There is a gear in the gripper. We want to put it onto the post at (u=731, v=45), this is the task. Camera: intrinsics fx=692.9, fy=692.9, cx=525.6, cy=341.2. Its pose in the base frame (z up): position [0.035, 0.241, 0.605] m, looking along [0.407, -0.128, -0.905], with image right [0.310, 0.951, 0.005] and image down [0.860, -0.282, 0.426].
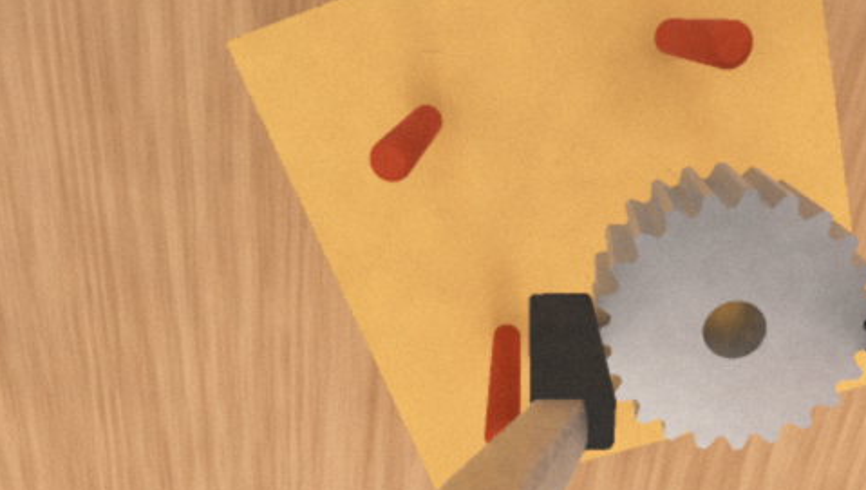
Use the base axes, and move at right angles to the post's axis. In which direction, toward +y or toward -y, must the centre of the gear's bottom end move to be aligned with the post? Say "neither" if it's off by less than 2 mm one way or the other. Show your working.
Move to the right ≈ -0.3 mm, along [0.31, 0.95, 0.00]
Move toward the bottom of the picture ≈ -34.9 mm, along [0.95, -0.31, 0.00]
y: -0.3 × 0.95 + -34.9 × -0.31 = 10.5 mm
Answer: +y
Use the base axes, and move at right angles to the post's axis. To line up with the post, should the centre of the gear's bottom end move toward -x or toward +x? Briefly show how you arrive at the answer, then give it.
Move to the right ≈ -0.3 mm, along [0.31, 0.95, 0.00]
Move toward the bottom of the picture ≈ -34.9 mm, along [0.95, -0.31, 0.00]
x: -0.3 × 0.31 + -34.9 × 0.95 = -33.2 mm
Answer: -x
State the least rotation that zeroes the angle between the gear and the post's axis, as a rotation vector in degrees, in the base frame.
[-4, 3, 0]
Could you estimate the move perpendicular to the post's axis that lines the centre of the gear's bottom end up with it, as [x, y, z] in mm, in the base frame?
[-33.2, 10.6, 0.0]
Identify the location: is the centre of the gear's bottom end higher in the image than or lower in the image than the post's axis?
Lower
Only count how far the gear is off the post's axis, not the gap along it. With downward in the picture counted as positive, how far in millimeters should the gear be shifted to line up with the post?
-34.9 mm
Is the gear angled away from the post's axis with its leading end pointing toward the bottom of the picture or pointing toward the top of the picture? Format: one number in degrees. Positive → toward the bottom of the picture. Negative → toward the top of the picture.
+2
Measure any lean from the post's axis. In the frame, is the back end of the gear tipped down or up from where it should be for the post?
up
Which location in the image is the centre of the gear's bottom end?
(708, 281)
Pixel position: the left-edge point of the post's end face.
(715, 45)
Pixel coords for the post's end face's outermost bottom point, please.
(729, 62)
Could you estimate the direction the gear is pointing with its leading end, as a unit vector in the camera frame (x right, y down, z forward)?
[0.07, -0.40, 0.91]
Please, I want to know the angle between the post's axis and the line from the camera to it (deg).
16
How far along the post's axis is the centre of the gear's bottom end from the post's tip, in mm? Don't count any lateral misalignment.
1.6 mm
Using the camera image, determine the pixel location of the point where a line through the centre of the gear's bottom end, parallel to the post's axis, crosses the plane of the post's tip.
(706, 277)
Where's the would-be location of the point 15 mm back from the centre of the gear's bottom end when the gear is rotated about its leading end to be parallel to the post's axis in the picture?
(734, 318)
